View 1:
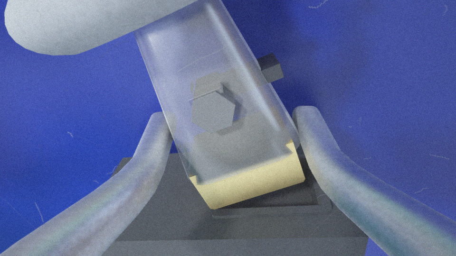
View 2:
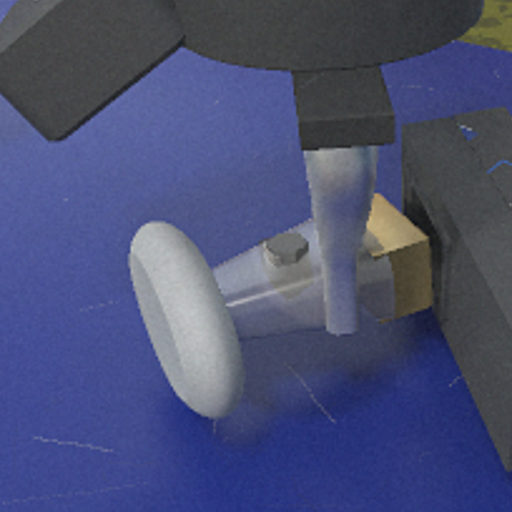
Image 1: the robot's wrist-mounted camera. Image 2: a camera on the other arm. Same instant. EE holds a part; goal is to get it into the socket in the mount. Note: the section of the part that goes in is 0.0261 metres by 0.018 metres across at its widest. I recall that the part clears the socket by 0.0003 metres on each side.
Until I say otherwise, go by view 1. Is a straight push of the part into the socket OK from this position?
No. Tilt the part's back end 11 degrees to the right, pivoting on its tip. Turn it 9 degrees clockwise, as seen from its back end. Shift the part 3.8 mm to the right and 2.0 mm away from the viewer. Then push it straight in.

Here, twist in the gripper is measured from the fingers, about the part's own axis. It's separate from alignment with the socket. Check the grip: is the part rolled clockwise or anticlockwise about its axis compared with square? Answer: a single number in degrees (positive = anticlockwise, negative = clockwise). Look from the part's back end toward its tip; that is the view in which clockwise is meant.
+3
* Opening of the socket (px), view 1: [267, 179]
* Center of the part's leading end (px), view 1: [253, 173]
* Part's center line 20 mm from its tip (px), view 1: [227, 119]
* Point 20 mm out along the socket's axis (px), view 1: [259, 127]
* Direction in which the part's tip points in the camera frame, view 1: [0.38, 0.77, 0.52]
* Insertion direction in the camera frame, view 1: [0.19, 0.80, 0.57]
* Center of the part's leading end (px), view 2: [405, 246]
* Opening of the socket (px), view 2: [423, 241]
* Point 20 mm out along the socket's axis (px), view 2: [341, 256]
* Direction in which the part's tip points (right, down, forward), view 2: [0.93, -0.23, 0.29]
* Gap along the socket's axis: 5.4 mm
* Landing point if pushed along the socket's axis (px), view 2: [428, 242]
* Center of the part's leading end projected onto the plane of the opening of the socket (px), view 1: [255, 186]
